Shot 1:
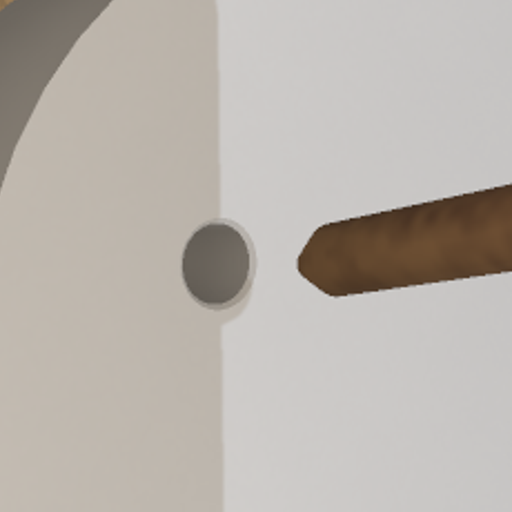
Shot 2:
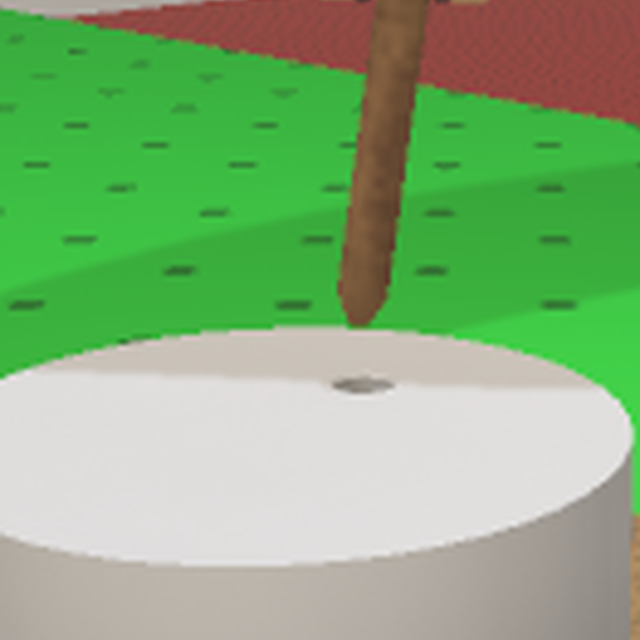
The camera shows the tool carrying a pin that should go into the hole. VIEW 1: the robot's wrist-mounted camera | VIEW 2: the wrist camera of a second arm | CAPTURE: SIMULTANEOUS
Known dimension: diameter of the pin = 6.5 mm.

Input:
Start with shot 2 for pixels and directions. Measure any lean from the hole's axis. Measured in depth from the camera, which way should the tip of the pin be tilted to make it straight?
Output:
Toward the camera
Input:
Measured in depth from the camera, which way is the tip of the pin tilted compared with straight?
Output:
Away from the camera
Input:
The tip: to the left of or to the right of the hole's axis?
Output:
left
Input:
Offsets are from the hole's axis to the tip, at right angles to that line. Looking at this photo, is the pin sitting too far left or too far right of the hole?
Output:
It's sitting too far left.
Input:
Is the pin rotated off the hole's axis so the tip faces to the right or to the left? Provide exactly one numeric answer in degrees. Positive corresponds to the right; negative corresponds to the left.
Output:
-8
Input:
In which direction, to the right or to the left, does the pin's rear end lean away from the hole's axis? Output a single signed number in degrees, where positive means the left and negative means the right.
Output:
-8
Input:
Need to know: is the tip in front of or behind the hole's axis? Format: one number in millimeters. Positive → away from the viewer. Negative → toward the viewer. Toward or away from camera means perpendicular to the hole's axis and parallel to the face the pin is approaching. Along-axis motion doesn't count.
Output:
-3.4
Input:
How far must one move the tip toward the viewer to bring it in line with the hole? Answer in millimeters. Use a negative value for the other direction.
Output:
-3.4
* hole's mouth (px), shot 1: (219, 263)
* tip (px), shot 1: (307, 264)
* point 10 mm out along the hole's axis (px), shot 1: (285, 268)
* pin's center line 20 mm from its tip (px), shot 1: (466, 236)
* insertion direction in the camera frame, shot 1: [-0.67, 0.04, 0.74]
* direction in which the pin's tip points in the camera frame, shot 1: [-0.66, 0.19, 0.72]
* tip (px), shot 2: (358, 324)
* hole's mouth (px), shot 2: (364, 382)
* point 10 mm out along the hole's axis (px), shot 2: (362, 307)
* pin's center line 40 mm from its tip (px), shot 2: (401, 11)
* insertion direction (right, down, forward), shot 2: [0.00, 0.97, 0.23]
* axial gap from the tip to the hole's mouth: 8.8 mm
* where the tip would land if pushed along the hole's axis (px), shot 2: (359, 391)
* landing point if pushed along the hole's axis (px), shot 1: (249, 261)
